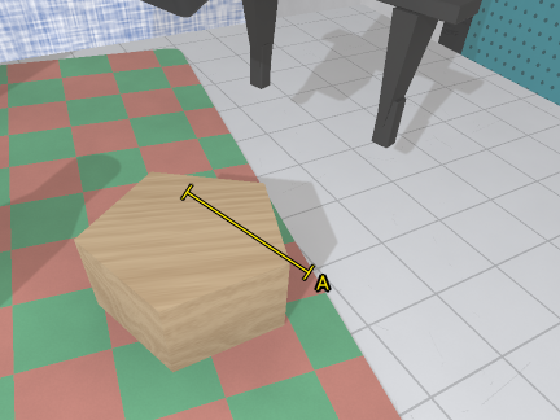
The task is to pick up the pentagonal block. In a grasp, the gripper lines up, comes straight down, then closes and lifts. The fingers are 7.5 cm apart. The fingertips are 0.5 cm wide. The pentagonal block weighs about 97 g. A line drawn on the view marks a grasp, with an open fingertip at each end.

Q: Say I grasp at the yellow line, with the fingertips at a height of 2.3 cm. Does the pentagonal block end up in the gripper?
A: No
